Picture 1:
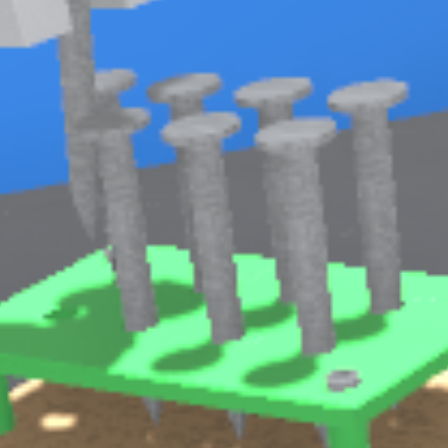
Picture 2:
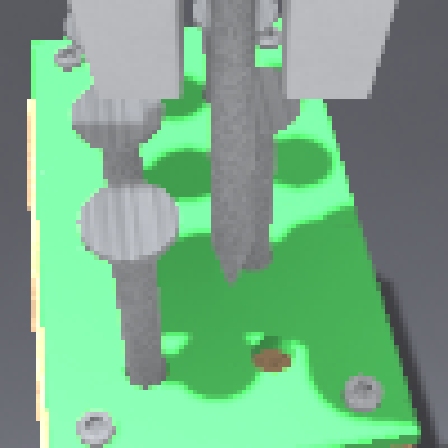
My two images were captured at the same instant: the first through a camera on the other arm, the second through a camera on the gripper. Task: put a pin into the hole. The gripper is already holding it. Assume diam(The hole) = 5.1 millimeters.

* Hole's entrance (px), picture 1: (61, 314)
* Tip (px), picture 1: (91, 237)
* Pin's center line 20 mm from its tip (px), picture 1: (78, 89)
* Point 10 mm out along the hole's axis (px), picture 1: (49, 243)
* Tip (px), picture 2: (231, 283)
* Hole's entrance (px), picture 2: (273, 354)
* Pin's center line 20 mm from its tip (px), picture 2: (231, 142)
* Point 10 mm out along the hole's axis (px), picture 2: (276, 304)
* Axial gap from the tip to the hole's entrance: 0.010 m
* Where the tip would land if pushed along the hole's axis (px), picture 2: (231, 331)
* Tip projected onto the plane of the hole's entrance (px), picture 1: (102, 305)

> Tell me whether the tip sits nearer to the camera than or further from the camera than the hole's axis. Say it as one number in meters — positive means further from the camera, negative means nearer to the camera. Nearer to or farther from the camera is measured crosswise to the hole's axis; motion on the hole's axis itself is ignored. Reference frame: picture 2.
0.003

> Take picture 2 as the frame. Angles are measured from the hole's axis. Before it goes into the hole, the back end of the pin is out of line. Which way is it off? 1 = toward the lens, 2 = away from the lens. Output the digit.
2
